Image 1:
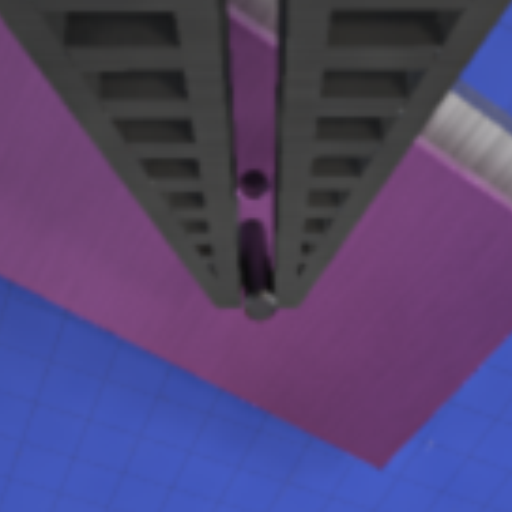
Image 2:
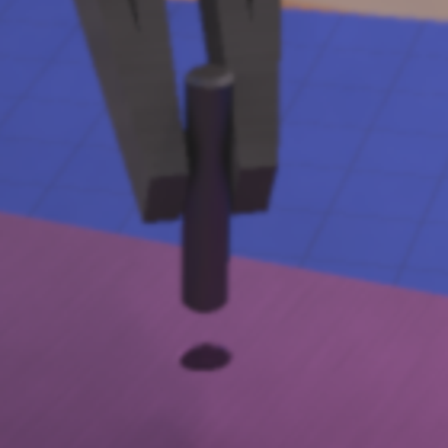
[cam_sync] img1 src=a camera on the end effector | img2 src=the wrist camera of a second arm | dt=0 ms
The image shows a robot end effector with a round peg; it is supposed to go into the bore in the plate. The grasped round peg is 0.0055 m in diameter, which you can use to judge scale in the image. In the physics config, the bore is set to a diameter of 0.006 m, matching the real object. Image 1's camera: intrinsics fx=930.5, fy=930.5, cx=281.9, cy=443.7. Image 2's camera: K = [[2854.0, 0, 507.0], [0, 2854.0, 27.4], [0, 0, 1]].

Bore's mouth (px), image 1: (253, 185)
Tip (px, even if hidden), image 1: (251, 230)
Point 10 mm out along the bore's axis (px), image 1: (253, 208)
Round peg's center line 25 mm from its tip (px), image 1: (259, 297)
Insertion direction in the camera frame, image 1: [-0.02, -0.64, 0.77]
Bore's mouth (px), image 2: (204, 357)
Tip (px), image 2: (204, 304)
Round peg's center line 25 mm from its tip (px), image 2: (208, 103)
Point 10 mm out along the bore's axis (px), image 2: (202, 281)
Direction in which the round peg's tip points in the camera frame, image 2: [-0.06, 0.92, 0.38]
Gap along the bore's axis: 9.5 mm
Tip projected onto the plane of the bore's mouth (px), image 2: (207, 377)
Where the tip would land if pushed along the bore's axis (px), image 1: (251, 207)

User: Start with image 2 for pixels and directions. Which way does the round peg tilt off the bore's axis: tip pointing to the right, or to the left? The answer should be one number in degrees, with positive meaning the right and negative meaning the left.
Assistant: -3

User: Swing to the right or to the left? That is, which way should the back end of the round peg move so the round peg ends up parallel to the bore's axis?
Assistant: Left

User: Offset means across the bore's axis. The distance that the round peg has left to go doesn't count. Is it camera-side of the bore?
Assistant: Yes.

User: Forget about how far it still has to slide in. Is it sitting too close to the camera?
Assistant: Yes

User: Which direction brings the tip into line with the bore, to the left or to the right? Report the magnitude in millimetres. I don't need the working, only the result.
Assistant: Left, 0.2 mm

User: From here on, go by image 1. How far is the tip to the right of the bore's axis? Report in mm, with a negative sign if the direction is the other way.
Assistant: -0.3

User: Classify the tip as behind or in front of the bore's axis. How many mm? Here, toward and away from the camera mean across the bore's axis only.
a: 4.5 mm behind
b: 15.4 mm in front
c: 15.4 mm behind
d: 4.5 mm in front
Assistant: a

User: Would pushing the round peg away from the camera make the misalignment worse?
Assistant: Yes
